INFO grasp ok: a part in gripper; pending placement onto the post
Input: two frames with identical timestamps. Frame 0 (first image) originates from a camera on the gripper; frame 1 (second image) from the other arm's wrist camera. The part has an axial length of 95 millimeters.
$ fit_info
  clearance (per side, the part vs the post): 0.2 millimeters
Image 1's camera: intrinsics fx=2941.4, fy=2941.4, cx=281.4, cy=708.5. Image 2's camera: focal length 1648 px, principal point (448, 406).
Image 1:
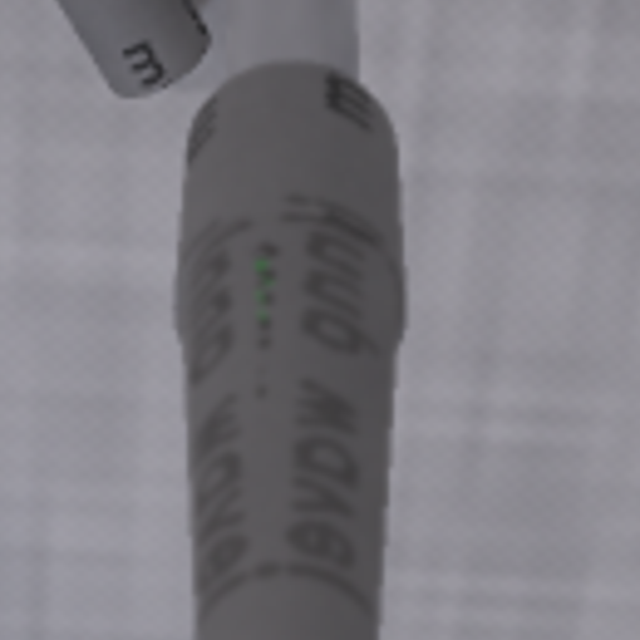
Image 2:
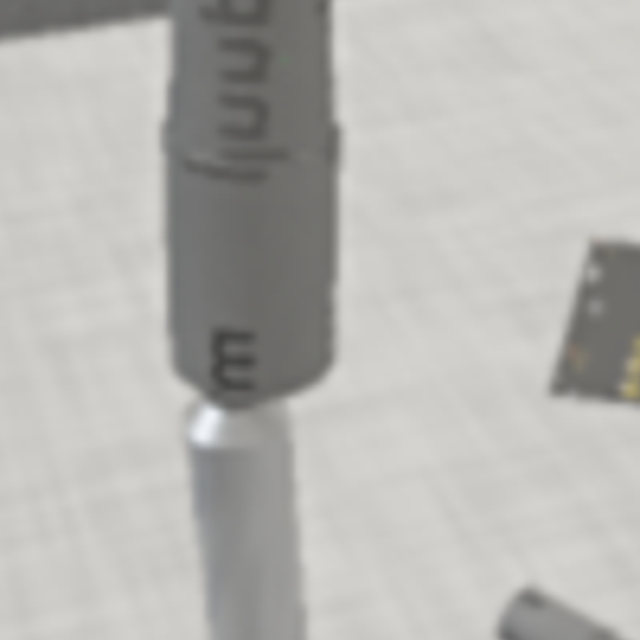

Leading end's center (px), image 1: (291, 158)
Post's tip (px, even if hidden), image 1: (292, 160)
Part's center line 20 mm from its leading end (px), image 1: (290, 317)
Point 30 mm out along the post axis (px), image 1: (293, 446)
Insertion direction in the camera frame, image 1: [0.00, -0.65, 0.76]
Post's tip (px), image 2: (234, 395)
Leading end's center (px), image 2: (252, 359)
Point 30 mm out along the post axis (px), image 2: (197, 30)
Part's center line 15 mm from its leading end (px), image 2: (252, 183)
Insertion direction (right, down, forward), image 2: [0.01, 0.82, 0.57]
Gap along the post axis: 2.7 mm
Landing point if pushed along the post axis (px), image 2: (255, 388)
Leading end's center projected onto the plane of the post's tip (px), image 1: (291, 135)

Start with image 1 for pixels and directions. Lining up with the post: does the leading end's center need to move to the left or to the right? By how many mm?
0.1 mm right

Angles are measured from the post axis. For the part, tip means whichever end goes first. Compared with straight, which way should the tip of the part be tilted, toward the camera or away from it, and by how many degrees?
Toward the camera, 5°

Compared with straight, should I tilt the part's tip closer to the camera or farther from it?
Closer to the camera.

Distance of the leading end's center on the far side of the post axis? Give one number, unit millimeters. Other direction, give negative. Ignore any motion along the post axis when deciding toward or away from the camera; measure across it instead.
-1.8
